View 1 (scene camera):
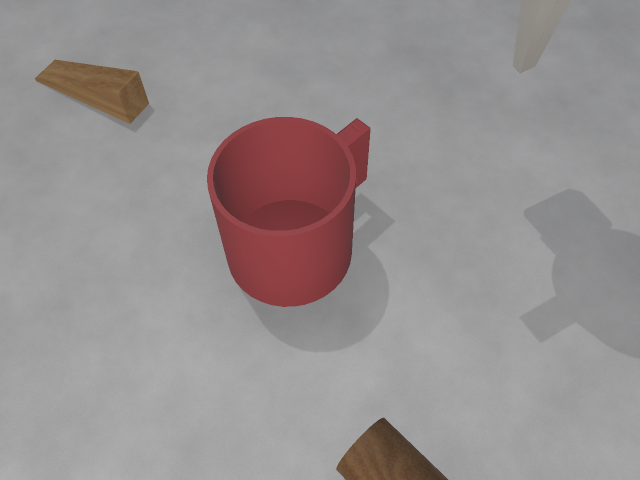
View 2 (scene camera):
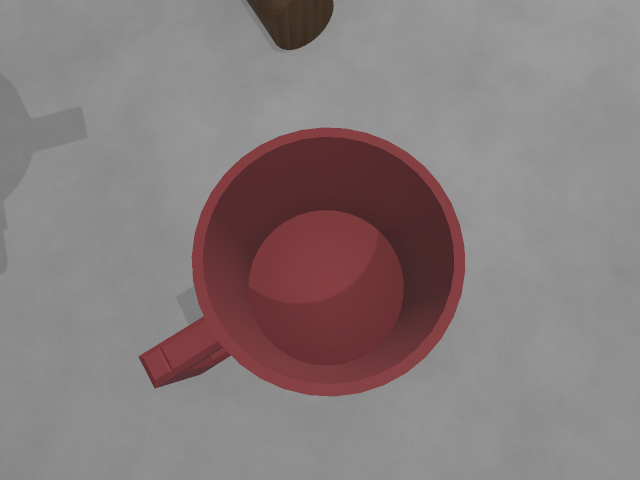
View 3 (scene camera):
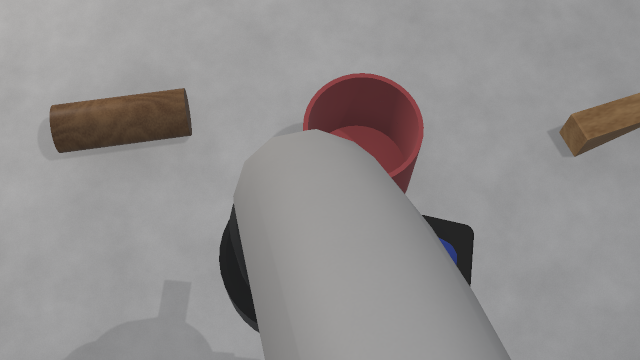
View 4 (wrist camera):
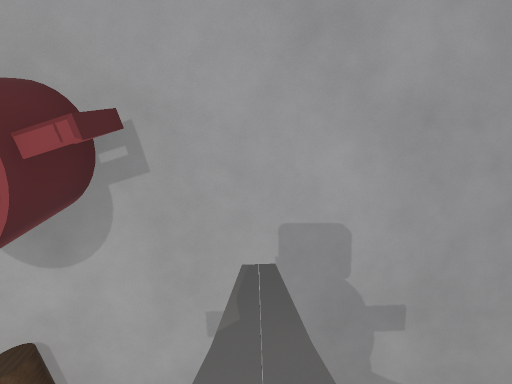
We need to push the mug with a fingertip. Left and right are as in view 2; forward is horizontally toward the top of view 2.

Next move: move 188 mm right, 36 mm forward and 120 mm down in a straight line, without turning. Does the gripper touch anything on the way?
Yes.
